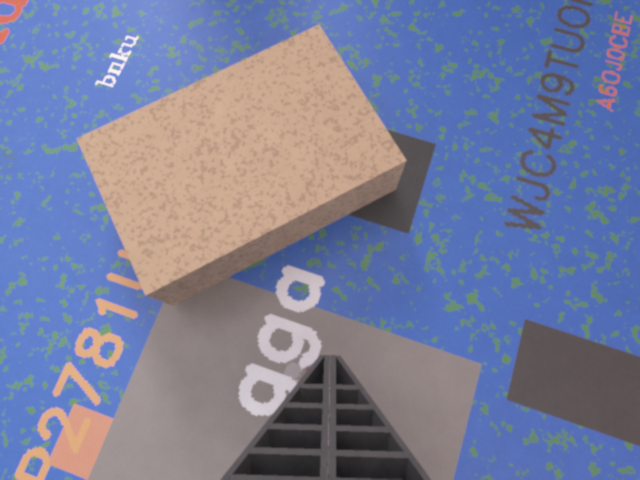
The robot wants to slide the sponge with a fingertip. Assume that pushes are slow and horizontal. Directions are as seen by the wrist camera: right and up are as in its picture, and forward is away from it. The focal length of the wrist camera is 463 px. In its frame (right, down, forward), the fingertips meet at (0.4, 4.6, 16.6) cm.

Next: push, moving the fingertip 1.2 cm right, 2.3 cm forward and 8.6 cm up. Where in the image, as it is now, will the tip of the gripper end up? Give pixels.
(357, 142)

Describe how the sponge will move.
It slides, and turns counterclockwise by about 20° (seen from above).

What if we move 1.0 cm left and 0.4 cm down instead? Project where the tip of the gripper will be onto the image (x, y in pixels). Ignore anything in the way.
(301, 378)
